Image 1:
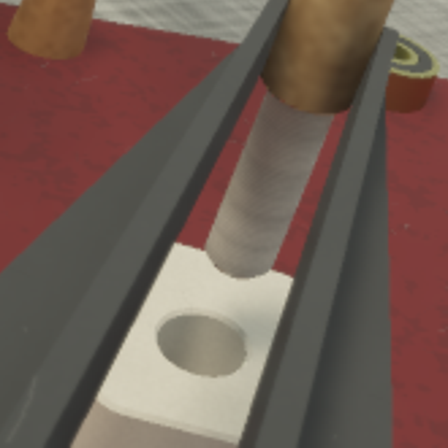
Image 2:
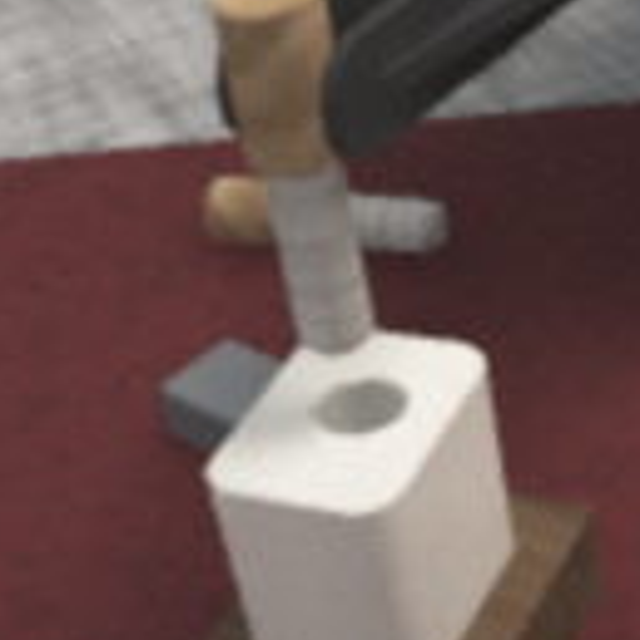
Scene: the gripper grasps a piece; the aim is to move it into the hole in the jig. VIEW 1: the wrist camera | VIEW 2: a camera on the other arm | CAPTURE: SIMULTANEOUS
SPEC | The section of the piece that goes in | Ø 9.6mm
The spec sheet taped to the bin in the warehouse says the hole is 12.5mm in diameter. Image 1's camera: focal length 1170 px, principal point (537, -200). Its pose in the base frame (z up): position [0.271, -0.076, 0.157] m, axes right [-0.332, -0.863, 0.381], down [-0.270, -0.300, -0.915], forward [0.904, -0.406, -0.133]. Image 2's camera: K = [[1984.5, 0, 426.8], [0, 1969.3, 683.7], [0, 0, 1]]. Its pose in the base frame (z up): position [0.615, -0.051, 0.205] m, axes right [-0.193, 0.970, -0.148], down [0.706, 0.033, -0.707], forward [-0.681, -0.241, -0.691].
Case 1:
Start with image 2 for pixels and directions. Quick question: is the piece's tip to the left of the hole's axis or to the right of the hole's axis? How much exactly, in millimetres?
left, 1 mm

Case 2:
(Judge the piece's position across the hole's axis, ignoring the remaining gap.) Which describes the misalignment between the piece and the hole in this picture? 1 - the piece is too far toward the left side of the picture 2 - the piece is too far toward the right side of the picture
1

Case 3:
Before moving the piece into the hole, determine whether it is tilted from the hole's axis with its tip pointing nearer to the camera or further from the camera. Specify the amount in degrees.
nearer, 1 deg

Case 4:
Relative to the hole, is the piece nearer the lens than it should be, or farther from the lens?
Nearer

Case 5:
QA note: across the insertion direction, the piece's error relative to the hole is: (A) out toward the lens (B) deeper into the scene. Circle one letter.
A
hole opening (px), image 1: (203, 341)
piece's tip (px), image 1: (236, 262)
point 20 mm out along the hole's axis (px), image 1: (254, 215)
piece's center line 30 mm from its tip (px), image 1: (313, 71)
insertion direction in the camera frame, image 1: [-0.38, 0.91, 0.13]
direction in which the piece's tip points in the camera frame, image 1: [-0.38, 0.91, 0.15]
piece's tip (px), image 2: (338, 340)
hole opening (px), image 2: (361, 404)
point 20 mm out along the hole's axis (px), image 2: (333, 277)
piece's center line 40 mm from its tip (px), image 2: (278, 51)
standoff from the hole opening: 11 mm
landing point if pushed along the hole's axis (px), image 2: (353, 411)
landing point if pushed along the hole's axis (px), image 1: (207, 333)
